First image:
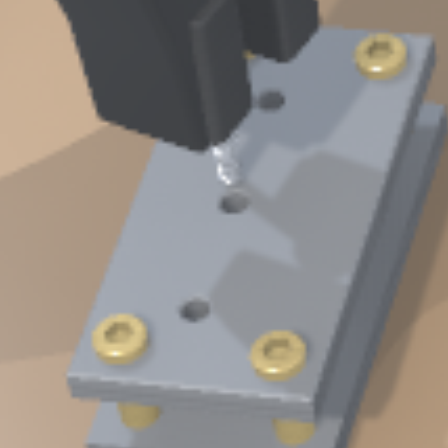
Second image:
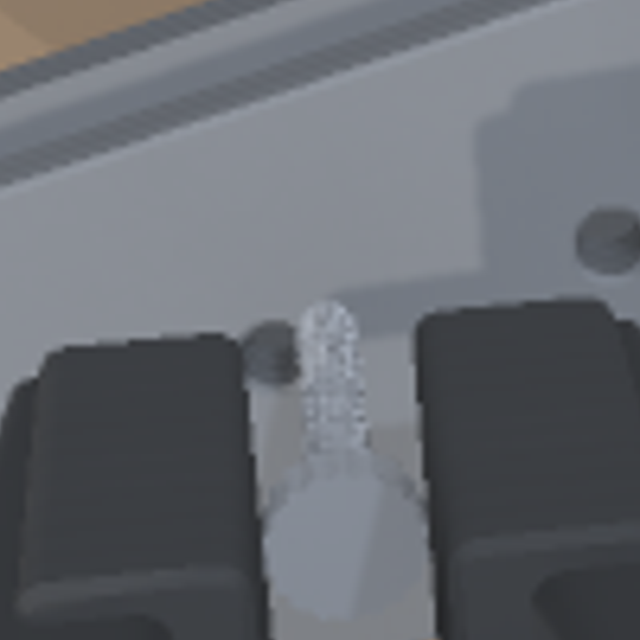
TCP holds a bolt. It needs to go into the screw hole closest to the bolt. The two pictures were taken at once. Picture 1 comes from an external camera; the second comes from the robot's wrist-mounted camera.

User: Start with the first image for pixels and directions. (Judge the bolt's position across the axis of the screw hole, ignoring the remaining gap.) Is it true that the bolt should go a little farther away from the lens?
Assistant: No
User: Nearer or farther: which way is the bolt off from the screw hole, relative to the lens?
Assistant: Farther
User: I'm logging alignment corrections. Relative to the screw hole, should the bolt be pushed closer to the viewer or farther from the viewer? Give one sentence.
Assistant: It should be pushed closer to the viewer.
